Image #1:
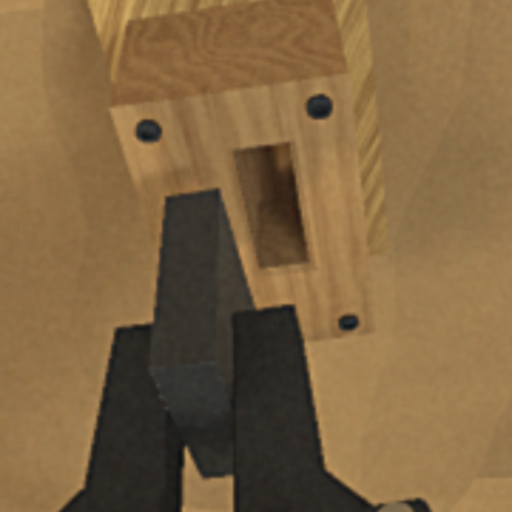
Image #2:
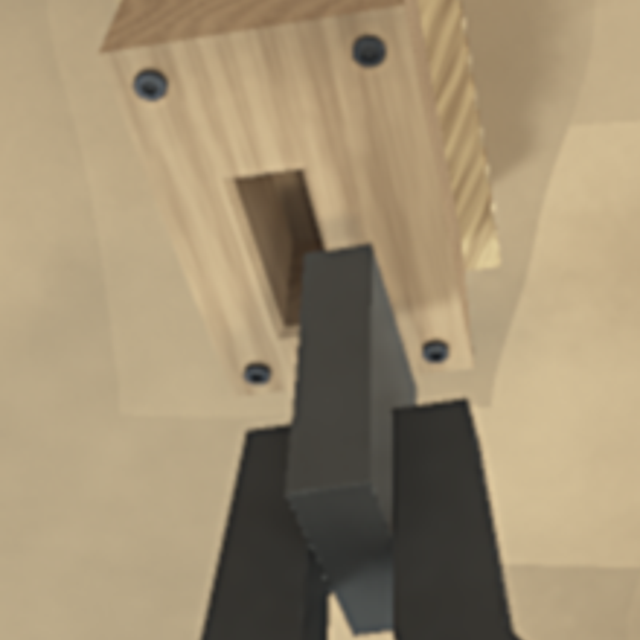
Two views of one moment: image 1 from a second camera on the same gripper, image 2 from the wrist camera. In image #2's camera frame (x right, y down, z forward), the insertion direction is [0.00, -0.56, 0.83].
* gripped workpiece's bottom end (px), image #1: [213, 255]
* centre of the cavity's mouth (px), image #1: [273, 214]
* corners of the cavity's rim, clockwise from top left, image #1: [232, 154], [289, 146], [310, 266], [259, 273]
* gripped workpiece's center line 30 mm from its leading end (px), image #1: [209, 396]
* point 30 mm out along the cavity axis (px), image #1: [280, 342]
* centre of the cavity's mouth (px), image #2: [291, 258]
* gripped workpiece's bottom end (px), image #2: [364, 323]
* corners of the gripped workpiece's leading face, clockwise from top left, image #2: [304, 252], [371, 241], [417, 386], [357, 395]
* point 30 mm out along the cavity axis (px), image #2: [274, 425]
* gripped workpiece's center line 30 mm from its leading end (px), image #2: [361, 520]
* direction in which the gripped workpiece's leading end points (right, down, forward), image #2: [-0.01, -0.57, 0.82]
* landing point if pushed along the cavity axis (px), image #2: [365, 264]
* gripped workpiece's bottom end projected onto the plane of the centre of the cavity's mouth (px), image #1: [214, 209]

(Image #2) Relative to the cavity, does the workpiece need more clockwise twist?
Yes.

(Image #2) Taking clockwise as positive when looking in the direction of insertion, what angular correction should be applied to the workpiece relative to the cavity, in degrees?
2°

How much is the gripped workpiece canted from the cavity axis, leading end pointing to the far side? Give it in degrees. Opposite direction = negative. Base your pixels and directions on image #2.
-1

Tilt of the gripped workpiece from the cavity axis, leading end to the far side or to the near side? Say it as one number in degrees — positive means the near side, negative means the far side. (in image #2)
1

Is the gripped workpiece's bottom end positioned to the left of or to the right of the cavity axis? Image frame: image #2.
right

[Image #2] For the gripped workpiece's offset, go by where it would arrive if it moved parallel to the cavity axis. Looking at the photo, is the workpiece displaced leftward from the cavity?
No

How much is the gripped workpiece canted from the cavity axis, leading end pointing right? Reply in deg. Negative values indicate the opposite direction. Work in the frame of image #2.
0

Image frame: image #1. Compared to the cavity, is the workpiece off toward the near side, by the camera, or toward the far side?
Toward the near side, 1.6 mm.

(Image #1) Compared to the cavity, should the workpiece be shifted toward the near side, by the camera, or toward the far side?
Toward the far side, 1.6 mm.
